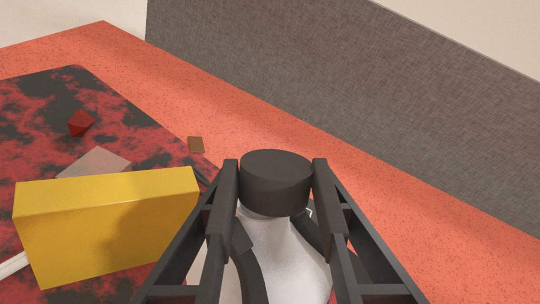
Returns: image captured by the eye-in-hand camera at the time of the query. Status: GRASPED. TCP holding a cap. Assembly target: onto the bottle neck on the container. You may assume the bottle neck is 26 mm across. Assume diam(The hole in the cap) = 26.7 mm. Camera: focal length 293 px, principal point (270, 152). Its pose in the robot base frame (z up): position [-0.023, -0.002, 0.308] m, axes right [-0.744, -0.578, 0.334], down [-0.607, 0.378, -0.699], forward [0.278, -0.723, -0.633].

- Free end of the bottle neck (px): (262, 202)
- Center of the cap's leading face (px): (273, 196)
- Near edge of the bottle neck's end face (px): (261, 220)
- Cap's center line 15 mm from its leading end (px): (276, 165)
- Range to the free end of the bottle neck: 13.7 cm
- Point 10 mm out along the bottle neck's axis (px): (263, 184)
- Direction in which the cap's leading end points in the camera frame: [-0.10, 0.92, 0.38]
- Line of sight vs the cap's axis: 58.9°

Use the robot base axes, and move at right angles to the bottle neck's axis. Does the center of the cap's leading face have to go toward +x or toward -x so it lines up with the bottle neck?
+x

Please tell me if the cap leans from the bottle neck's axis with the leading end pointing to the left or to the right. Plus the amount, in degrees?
Left, 3.5°

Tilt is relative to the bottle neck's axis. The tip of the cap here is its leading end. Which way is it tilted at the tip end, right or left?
left

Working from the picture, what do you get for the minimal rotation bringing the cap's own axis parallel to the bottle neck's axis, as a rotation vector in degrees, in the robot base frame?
[-5, 0, 2]

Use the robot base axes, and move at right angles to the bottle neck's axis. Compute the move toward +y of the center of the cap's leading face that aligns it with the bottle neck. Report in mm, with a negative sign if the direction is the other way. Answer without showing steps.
-3

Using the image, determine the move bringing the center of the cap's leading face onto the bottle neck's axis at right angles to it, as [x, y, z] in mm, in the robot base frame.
[6.7, -2.7, -2.9]

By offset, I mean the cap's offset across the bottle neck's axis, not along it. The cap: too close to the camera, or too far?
Too close

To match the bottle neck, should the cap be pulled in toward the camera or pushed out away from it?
Pushed out

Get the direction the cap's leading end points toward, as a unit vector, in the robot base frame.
[-0.37, 0.13, -0.92]

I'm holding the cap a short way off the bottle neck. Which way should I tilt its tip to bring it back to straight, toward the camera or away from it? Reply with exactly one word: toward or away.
away

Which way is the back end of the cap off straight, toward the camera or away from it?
Away from the camera, by 4.3°.
